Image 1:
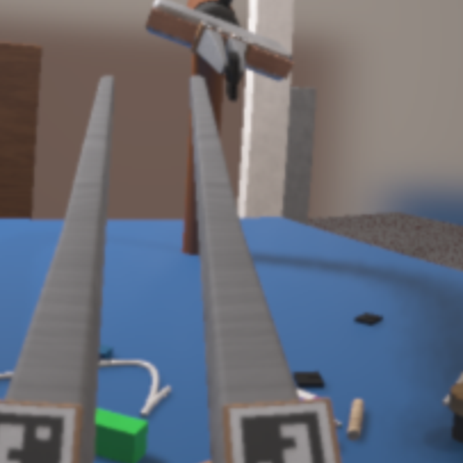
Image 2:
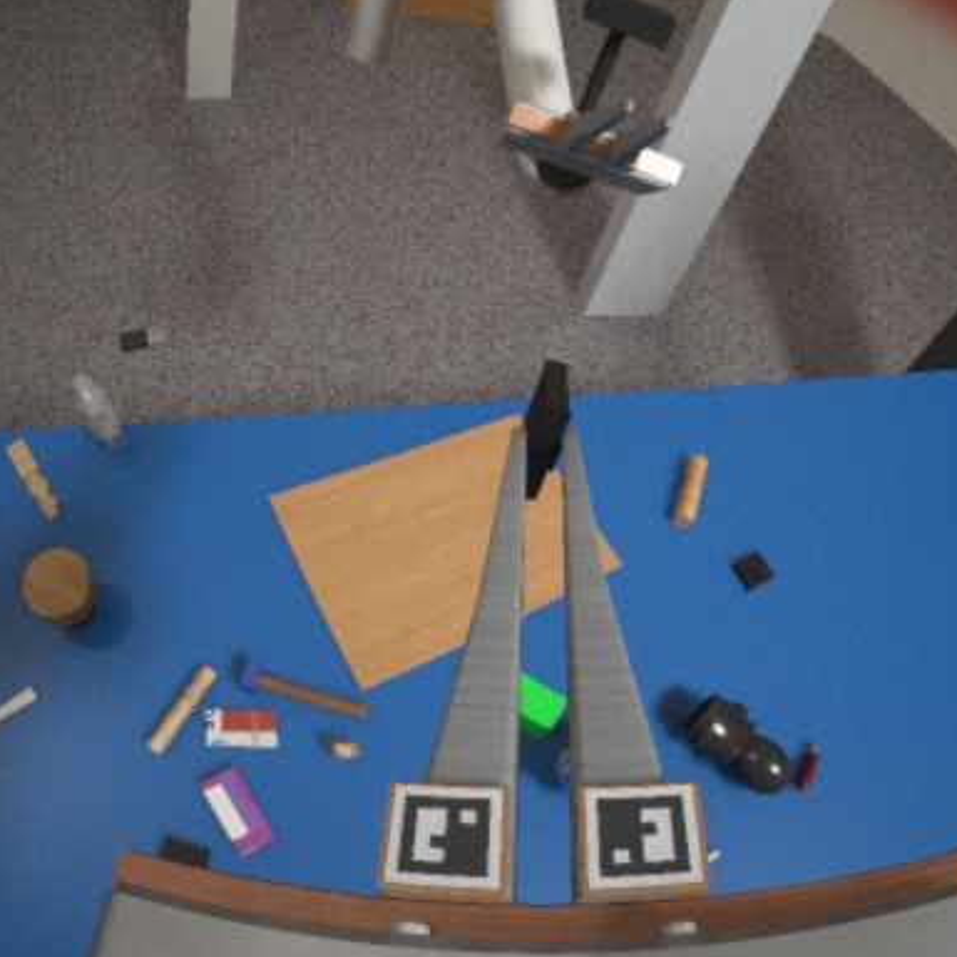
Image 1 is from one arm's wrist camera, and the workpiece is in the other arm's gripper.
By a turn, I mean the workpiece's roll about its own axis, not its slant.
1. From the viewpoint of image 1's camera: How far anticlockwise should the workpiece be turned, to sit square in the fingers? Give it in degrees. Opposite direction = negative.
-17

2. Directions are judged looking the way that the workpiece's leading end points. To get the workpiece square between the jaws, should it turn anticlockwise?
yes

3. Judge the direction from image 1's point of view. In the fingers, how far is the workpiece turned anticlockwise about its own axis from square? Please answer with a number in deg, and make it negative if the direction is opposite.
17

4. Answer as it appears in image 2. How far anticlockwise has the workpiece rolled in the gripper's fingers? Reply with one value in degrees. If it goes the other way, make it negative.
-17

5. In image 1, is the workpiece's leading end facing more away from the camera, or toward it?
toward
